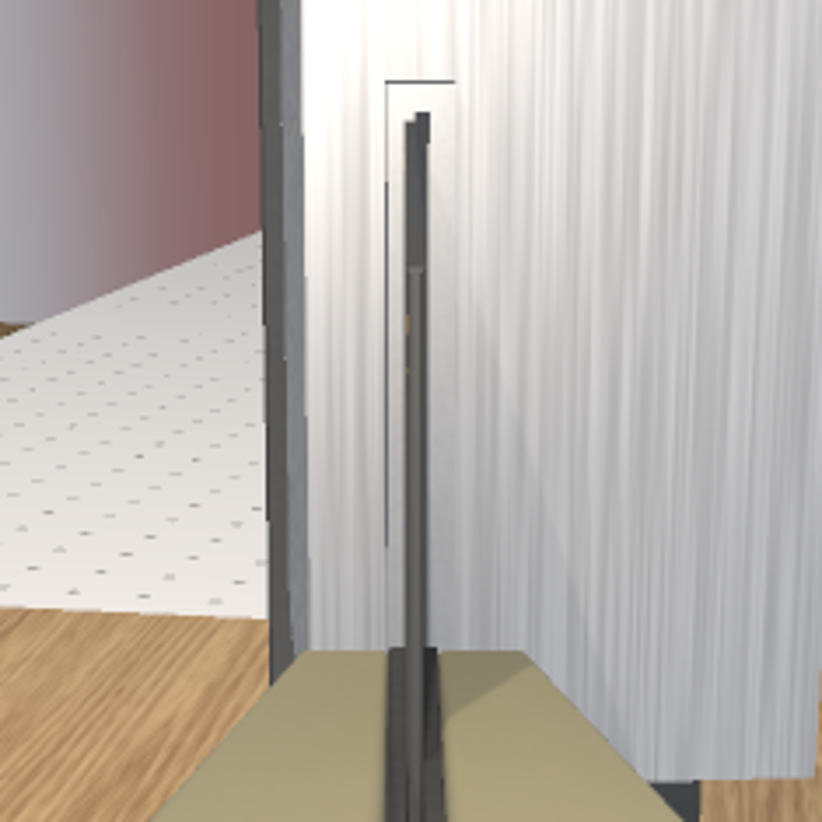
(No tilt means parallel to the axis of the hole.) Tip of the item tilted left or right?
Right

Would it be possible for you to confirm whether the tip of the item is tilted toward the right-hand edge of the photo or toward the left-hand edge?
It is tilted toward the right-hand edge.

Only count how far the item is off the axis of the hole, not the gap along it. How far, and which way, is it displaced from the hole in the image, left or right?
1.1 mm left

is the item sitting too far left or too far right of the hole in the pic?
too far left
